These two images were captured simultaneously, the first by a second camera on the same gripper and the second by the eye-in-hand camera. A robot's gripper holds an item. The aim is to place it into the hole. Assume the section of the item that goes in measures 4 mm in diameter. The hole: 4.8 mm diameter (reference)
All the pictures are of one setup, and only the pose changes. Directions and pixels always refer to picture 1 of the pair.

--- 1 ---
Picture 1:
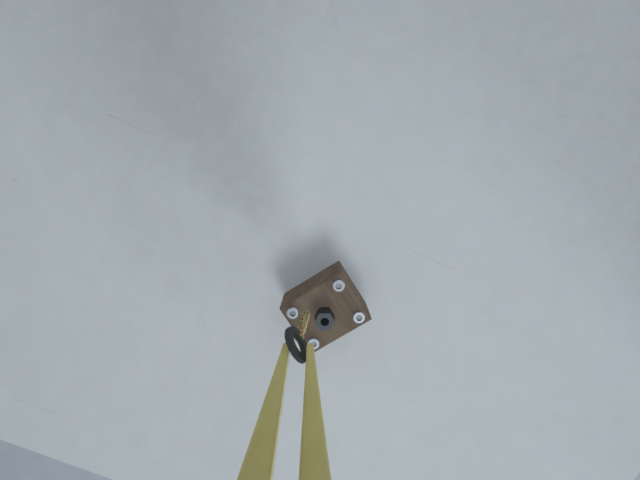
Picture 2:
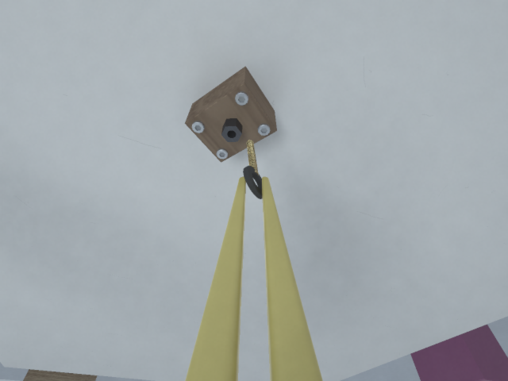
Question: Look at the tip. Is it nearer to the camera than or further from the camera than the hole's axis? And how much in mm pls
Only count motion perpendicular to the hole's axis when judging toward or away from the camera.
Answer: 5 mm nearer

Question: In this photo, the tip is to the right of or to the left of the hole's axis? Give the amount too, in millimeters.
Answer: 10 mm left

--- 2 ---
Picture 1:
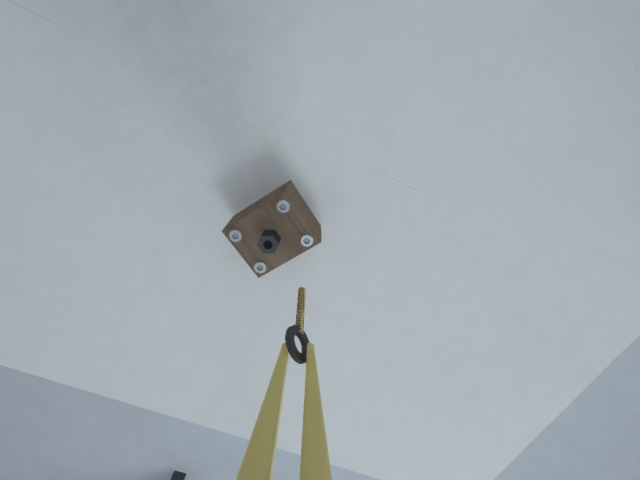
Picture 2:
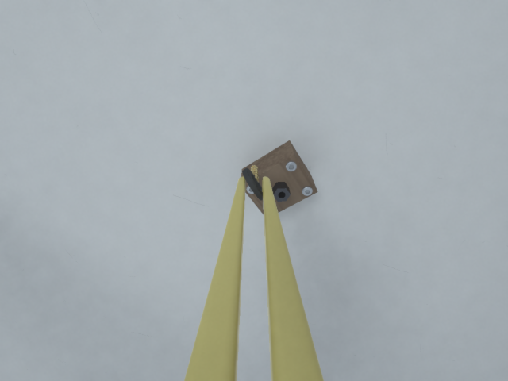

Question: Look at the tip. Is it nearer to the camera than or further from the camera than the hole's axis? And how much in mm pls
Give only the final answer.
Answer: 18 mm further

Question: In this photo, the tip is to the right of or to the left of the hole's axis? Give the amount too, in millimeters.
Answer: 21 mm right
